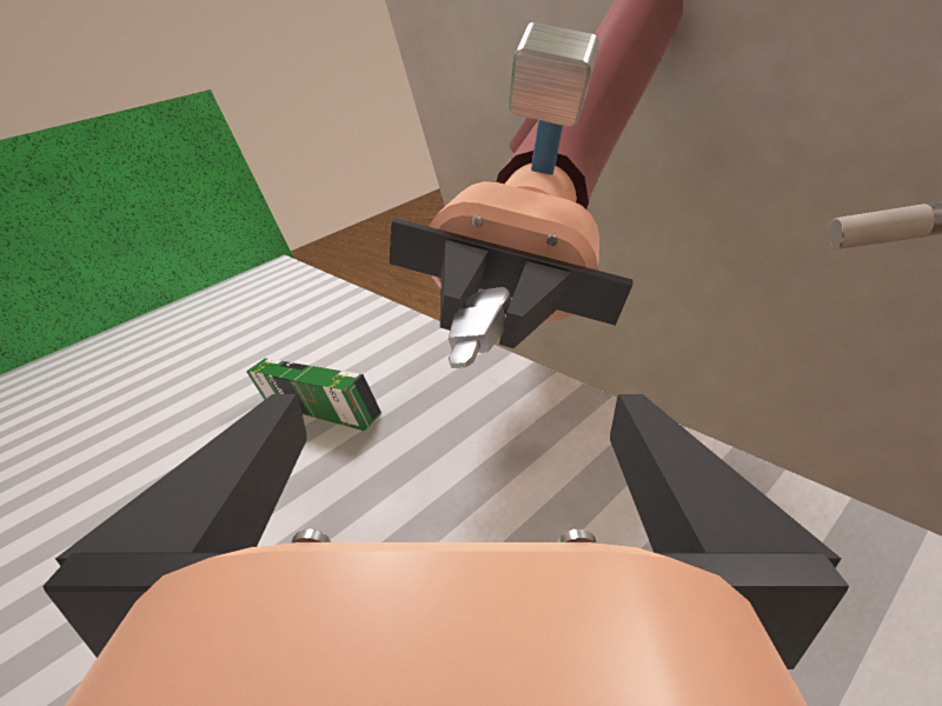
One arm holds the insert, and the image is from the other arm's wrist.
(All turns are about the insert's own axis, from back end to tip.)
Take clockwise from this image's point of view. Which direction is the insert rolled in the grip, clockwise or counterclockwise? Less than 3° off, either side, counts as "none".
Counterclockwise

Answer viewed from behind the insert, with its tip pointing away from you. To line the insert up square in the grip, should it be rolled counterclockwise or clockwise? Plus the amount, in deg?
Counterclockwise, 25°

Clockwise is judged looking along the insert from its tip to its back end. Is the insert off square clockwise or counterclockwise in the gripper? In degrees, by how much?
Counterclockwise, 25°

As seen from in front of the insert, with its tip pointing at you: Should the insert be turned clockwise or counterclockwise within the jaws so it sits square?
Clockwise
